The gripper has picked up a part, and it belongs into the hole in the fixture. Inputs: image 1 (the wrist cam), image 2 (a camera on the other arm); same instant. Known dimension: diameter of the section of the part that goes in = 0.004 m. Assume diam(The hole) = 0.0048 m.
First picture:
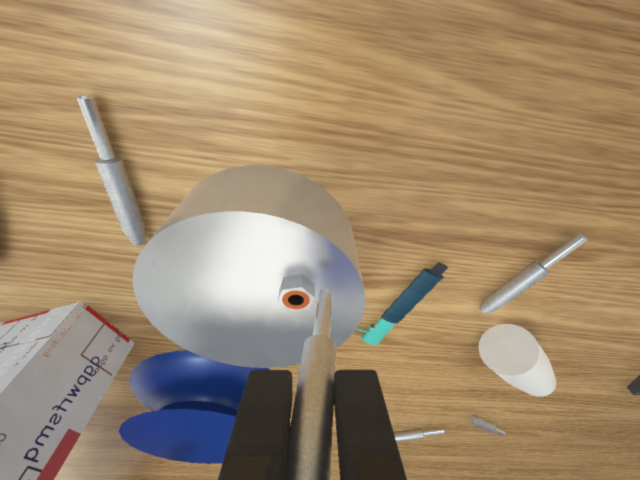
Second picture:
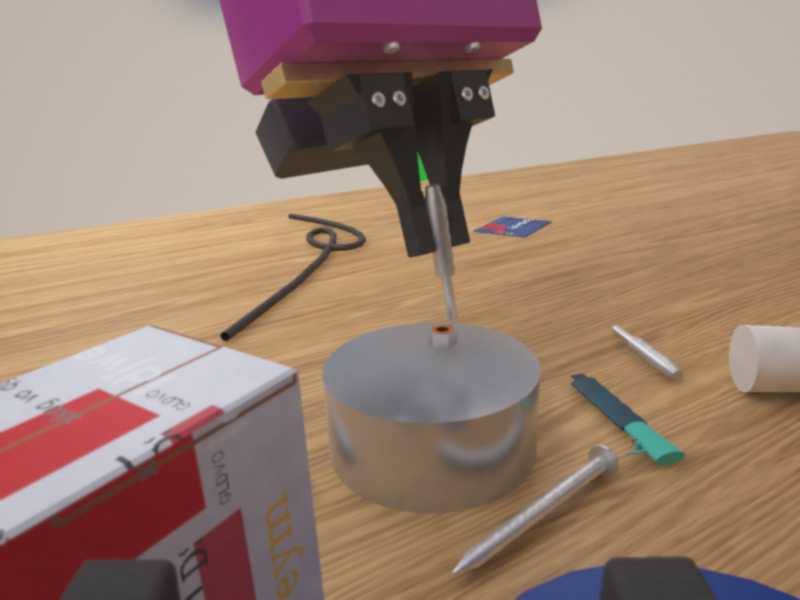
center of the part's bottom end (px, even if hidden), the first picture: (326,292)
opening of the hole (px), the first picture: (295,300)
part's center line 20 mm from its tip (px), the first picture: (319,353)
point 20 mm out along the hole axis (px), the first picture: (291,364)
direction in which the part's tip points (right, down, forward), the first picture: [0.09, -0.54, 0.83]
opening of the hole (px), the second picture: (442,329)
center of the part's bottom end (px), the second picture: (452,318)
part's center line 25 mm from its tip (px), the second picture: (442,255)
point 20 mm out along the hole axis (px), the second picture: (441,276)
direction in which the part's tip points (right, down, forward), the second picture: [0.17, 0.92, 0.35]
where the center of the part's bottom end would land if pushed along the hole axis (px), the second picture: (452,320)
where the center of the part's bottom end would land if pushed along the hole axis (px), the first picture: (326,290)
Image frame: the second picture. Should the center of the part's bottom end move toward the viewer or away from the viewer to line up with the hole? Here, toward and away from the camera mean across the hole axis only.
toward
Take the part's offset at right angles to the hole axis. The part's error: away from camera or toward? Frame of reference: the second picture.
Away from the camera.
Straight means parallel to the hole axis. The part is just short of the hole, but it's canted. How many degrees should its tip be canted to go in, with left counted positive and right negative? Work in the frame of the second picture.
+8°
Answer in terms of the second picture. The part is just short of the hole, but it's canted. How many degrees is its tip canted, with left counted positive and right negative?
-8°
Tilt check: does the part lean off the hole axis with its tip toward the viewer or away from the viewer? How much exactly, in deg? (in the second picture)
1° away
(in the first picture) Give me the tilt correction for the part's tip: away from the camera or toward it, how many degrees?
Toward the camera, 4°
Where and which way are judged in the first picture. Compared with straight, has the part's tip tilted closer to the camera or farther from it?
Farther from the camera.
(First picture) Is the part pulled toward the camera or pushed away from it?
pulled
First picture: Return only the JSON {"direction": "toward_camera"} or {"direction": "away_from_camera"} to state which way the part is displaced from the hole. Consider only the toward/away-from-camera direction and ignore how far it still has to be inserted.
{"direction": "toward_camera"}
